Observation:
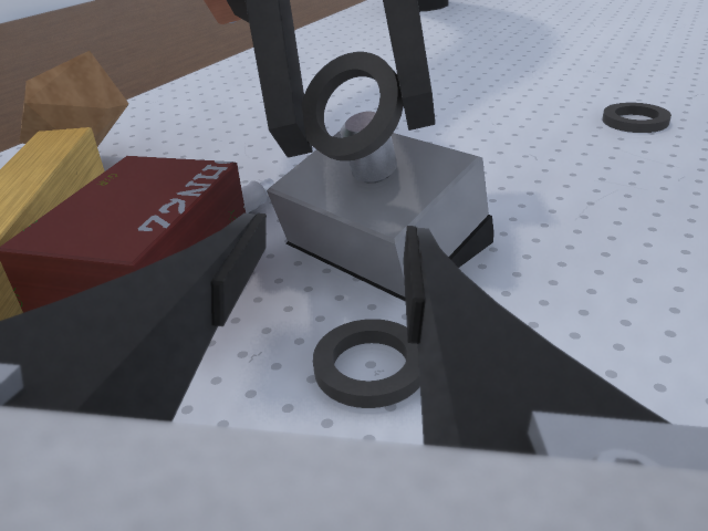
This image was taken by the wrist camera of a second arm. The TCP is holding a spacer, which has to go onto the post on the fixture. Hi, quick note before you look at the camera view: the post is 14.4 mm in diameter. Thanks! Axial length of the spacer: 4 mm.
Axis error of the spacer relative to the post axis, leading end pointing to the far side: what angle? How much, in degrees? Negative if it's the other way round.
29.0
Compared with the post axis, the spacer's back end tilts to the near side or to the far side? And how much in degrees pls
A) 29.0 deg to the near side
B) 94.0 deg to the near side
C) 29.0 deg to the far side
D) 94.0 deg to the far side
A
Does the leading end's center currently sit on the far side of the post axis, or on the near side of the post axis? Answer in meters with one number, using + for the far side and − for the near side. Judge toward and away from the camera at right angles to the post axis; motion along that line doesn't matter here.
-0.0074
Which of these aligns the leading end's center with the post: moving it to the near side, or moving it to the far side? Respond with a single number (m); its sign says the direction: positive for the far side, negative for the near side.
0.0074
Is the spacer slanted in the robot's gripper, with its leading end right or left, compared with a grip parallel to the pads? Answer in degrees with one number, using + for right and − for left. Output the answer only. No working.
17.2
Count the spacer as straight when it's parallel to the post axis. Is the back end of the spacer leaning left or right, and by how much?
Left, 19.6°
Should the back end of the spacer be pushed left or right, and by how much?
Right, 19.6°
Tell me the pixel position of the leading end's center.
(354, 110)
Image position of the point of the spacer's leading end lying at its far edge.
(335, 70)
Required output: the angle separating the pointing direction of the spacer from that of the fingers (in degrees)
88.8 deg
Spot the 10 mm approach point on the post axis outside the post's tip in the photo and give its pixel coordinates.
(354, 90)
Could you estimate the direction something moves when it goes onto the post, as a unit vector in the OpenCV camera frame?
[0.23, 0.70, 0.68]
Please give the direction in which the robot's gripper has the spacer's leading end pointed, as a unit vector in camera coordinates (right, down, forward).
[0.46, 0.19, 0.87]
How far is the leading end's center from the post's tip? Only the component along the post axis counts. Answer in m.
0.0083 m
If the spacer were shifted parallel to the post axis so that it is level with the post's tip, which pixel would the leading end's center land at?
(361, 135)
